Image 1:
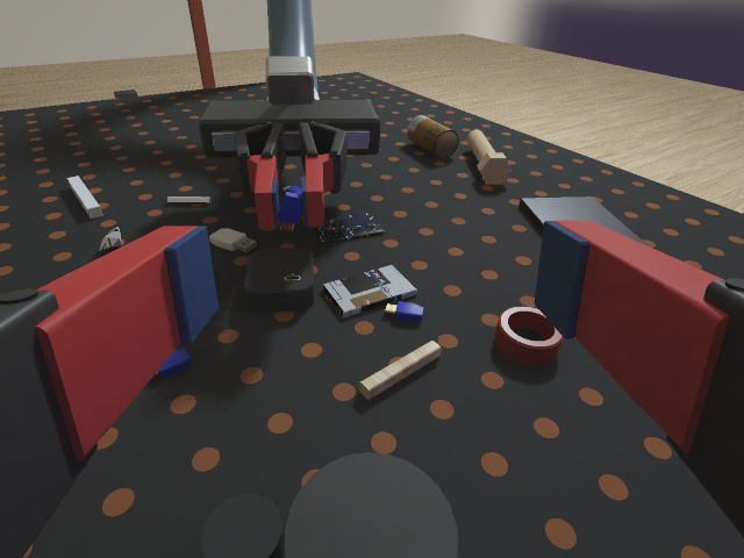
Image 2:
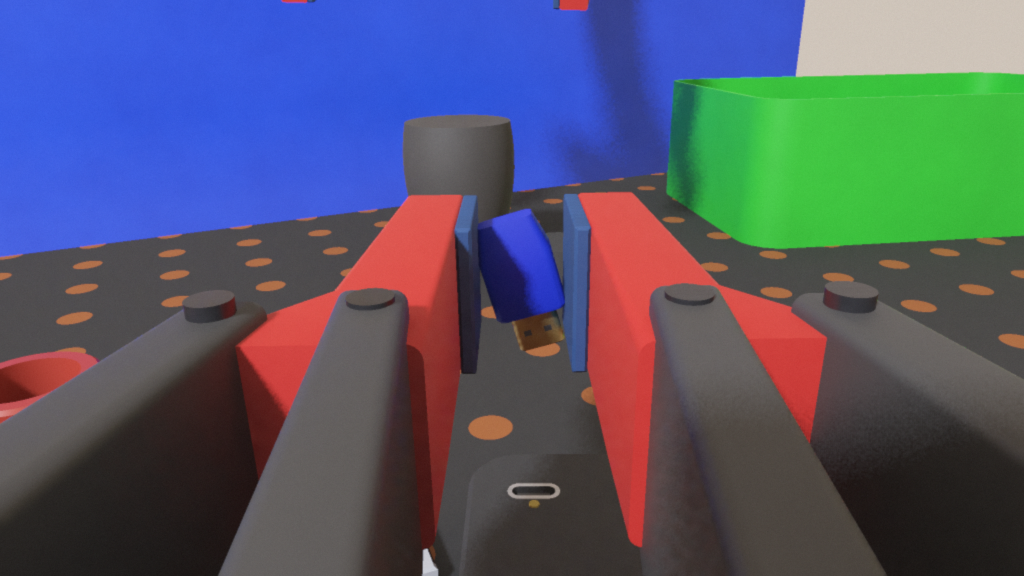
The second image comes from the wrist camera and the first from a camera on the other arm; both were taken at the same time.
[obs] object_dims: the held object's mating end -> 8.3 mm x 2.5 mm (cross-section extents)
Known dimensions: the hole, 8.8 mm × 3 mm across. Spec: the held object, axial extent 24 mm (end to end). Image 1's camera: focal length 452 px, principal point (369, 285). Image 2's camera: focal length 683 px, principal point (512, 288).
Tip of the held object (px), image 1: (286, 229)
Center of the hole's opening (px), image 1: (292, 278)
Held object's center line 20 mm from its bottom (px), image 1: (292, 201)
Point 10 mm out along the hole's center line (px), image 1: (291, 265)
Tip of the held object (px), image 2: (542, 344)
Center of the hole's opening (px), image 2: (533, 490)
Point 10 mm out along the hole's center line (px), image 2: (533, 449)
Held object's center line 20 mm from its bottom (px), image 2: (510, 241)
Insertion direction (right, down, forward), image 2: [0.01, 0.93, 0.36]
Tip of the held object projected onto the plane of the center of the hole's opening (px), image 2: (542, 501)
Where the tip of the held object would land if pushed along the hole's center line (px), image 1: (290, 275)
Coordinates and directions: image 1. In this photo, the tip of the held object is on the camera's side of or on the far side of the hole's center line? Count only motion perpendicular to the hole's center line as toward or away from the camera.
Far side
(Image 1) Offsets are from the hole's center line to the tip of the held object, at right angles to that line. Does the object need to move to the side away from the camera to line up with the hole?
No
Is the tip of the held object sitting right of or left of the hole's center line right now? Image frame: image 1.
Left
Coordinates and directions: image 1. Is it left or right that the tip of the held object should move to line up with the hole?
Right
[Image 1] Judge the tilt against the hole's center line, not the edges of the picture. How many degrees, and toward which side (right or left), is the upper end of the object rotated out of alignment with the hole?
15.6° to the right
